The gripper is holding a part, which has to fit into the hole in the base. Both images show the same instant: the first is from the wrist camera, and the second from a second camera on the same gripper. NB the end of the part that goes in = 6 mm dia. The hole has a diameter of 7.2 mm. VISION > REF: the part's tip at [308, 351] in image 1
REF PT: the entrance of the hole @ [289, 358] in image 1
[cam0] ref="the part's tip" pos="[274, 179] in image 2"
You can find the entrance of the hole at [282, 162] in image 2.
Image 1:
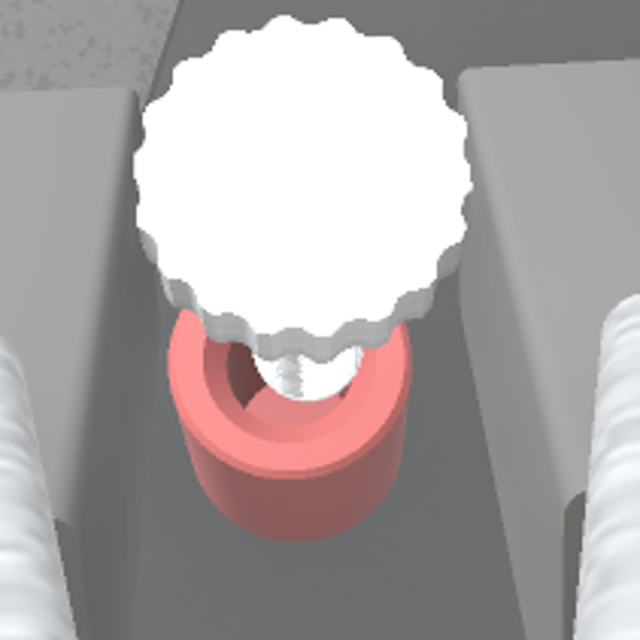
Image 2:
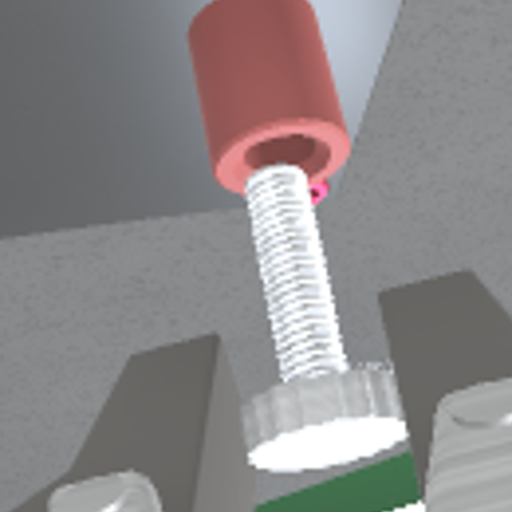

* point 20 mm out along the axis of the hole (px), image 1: [278, 229]
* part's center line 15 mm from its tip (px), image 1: [305, 261]
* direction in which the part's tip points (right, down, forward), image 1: [0.01, 0.33, 0.94]
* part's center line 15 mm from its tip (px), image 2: [304, 322]
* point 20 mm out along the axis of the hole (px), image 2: [325, 354]
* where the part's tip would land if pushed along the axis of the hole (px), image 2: [271, 164]
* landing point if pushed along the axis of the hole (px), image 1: [308, 360]
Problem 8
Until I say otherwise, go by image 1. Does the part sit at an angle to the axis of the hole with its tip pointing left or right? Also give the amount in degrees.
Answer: 0°
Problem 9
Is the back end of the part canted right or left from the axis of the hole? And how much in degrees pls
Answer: 0°
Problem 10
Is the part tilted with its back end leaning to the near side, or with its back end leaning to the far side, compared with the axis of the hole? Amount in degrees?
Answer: 1° to the near side
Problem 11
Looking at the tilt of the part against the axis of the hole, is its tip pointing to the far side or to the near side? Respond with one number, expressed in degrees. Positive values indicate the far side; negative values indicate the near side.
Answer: 1
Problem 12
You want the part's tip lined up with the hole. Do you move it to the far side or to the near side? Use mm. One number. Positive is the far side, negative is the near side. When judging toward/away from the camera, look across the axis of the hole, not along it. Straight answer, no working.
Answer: 0.2
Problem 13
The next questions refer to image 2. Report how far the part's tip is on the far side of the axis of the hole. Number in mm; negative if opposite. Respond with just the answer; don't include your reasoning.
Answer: -0.1
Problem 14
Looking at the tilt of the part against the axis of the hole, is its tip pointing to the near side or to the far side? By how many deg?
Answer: 1° to the far side
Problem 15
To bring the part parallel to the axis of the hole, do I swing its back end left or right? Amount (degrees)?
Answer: 1° right
